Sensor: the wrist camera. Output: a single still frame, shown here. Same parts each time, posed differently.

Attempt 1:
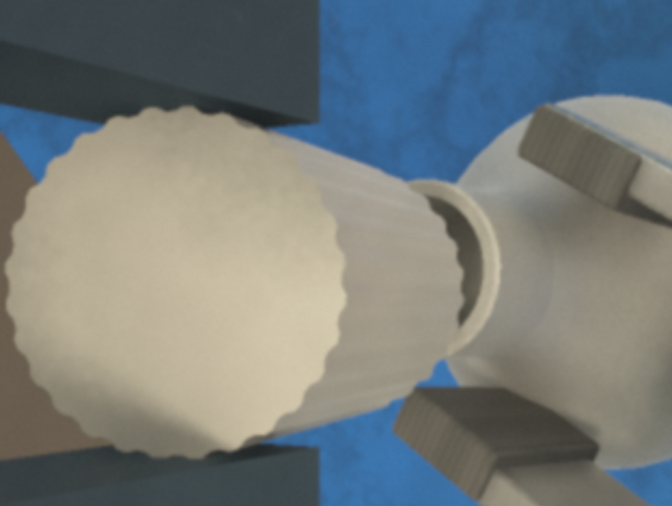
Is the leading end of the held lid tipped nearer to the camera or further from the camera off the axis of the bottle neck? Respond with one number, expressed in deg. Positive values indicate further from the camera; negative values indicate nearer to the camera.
17.1
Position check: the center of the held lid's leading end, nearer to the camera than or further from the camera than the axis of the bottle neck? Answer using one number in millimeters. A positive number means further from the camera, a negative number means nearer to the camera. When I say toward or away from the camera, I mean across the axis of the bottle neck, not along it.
1.2

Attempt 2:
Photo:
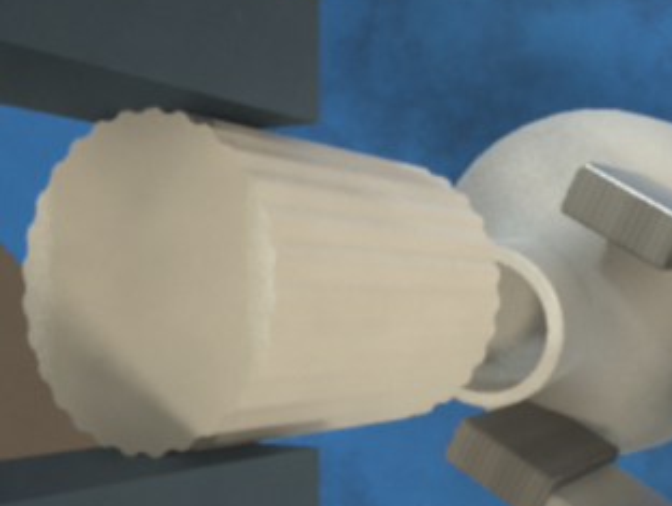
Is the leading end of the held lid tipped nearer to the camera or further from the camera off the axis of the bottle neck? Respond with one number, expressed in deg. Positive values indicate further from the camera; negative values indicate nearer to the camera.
-7.2
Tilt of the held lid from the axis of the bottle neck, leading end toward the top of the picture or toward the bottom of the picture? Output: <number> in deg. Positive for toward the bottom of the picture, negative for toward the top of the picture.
10.0

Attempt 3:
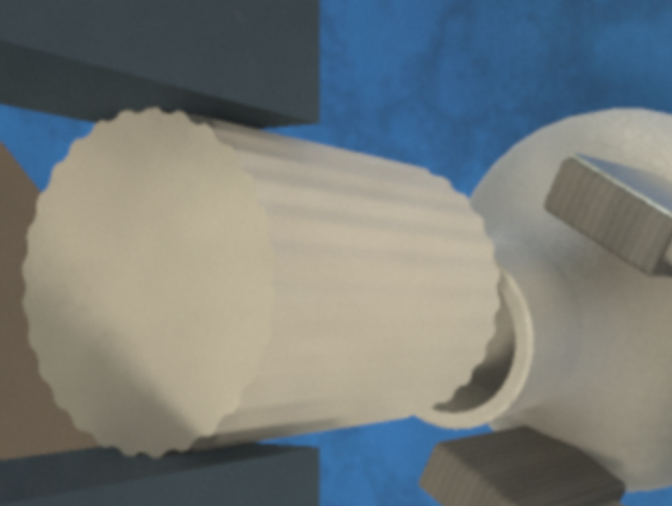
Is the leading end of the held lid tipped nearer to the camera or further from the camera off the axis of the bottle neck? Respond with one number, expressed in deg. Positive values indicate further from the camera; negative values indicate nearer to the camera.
-1.1
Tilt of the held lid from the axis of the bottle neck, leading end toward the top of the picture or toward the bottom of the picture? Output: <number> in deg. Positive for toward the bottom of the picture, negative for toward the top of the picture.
5.4
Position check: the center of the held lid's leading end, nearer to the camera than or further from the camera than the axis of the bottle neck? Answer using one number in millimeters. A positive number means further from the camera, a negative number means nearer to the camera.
0.4

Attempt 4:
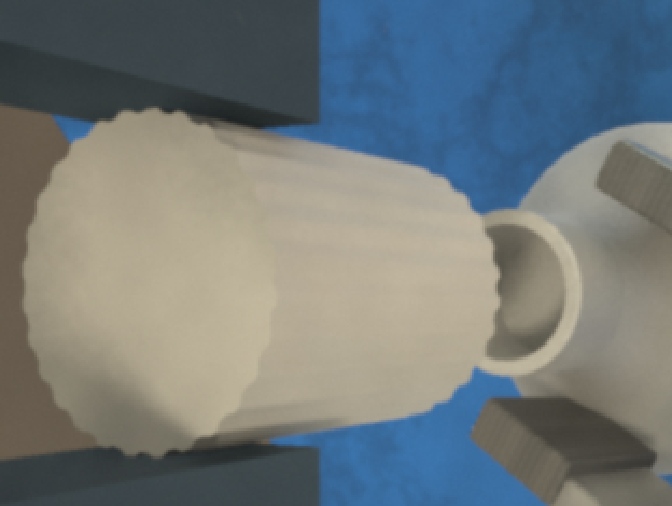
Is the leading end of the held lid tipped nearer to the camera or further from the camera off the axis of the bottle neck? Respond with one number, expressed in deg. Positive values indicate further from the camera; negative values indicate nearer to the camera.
0.2
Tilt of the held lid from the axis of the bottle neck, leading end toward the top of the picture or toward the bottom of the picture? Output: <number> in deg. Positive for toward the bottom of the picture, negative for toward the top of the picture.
-0.1
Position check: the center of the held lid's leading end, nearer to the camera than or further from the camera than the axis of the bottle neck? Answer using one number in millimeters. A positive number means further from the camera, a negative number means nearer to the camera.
-0.2

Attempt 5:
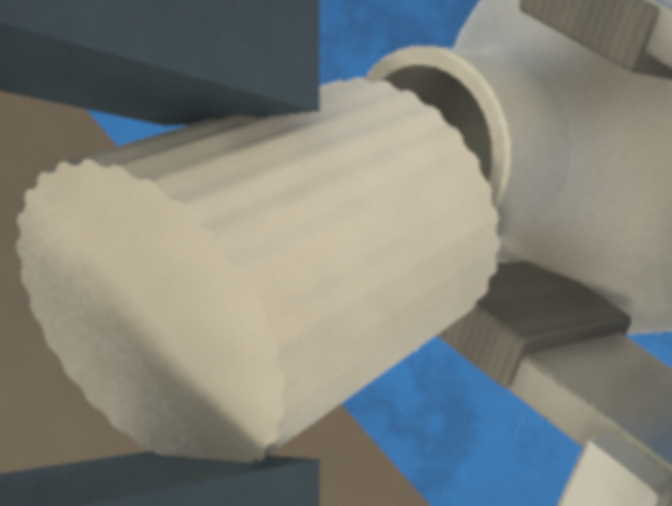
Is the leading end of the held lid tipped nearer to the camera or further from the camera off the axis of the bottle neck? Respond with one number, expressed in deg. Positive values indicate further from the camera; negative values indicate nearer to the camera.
-2.1
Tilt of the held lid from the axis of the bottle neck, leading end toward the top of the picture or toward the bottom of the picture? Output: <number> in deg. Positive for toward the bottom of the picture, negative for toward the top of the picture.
-13.0
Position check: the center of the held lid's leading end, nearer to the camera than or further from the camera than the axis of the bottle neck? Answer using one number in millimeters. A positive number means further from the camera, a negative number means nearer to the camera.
0.9

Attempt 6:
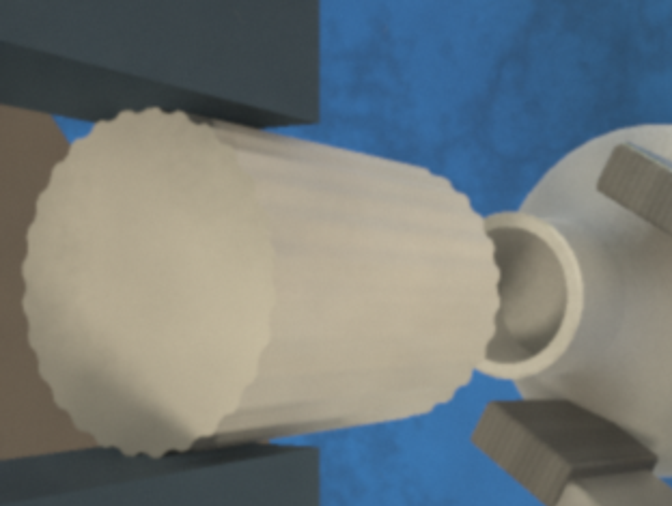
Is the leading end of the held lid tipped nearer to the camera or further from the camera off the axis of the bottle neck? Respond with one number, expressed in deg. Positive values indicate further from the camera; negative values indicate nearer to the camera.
0.0
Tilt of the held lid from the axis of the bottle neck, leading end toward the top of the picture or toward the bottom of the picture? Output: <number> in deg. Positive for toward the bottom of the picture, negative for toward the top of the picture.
0.0
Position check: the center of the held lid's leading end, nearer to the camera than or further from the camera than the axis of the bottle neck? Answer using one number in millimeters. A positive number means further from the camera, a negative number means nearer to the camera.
0.0

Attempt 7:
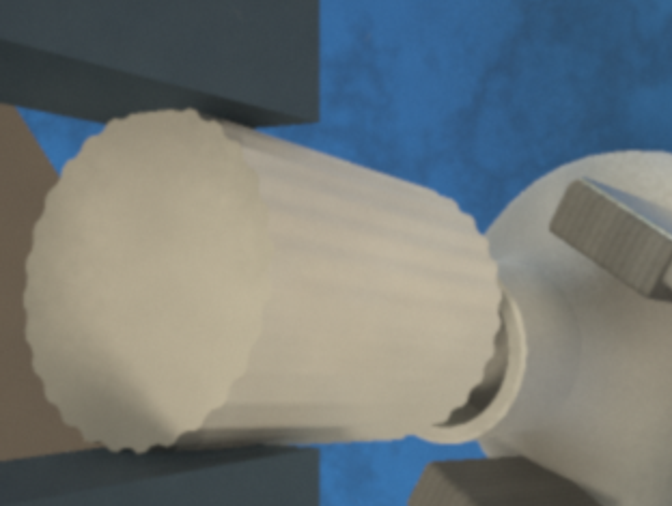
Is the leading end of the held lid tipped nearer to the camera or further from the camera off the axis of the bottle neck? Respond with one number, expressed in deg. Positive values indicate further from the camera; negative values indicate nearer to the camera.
-0.2
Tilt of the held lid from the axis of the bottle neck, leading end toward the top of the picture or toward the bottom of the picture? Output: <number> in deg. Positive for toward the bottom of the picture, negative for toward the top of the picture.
4.4
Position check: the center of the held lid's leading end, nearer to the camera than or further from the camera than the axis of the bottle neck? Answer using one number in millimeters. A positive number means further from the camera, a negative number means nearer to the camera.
0.0

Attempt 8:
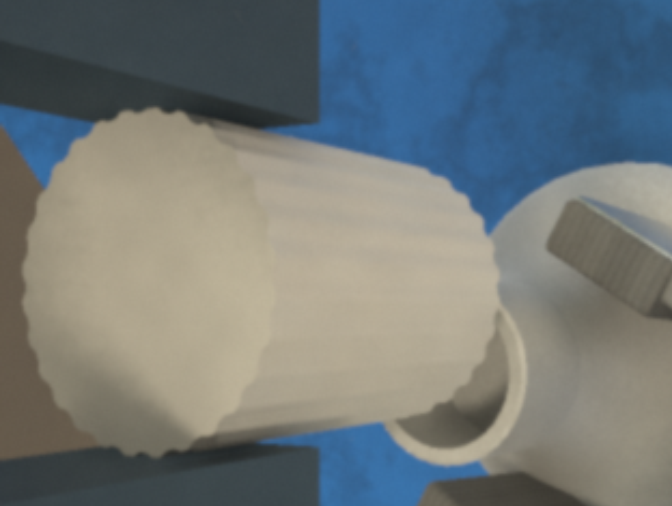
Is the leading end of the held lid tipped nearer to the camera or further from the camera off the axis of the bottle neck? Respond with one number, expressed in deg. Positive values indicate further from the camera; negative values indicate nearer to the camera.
0.0
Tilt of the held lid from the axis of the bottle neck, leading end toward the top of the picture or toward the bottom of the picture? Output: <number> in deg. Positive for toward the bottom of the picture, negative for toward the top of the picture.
0.0
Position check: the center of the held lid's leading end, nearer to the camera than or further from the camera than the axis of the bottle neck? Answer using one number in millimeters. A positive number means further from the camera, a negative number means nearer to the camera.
0.2
